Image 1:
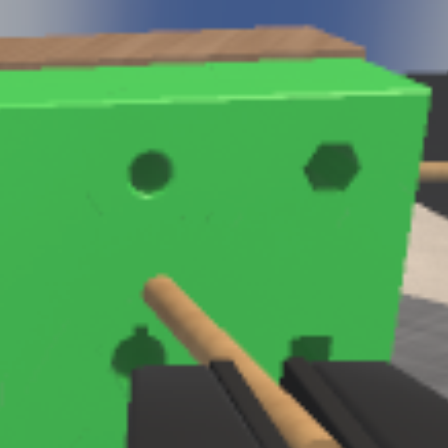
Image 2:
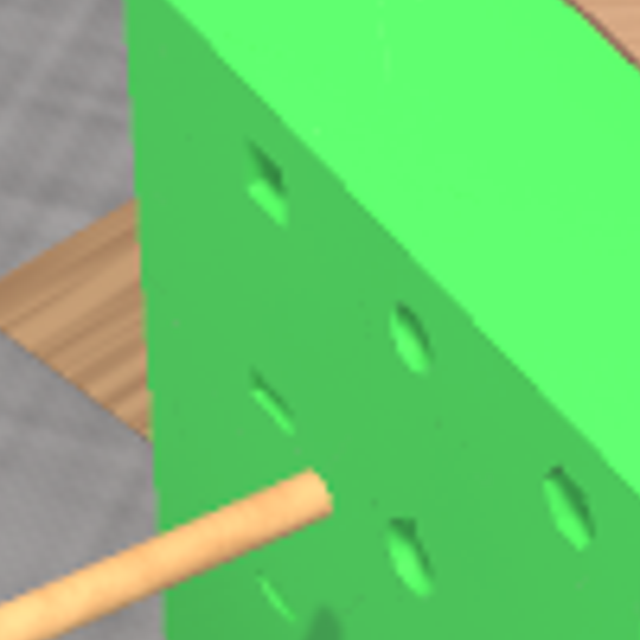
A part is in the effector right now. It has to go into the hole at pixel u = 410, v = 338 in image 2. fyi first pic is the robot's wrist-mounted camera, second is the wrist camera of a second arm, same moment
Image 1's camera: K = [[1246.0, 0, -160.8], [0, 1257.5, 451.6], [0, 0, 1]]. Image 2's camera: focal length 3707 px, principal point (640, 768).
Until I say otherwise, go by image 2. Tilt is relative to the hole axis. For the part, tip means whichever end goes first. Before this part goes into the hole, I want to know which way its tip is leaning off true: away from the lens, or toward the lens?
Away from the lens
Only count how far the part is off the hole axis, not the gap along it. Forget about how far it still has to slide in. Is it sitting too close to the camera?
No
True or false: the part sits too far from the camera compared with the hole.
True
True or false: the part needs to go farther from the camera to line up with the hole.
False
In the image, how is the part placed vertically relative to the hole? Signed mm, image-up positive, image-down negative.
-8 mm
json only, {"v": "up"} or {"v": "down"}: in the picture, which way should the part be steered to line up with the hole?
{"v": "up"}
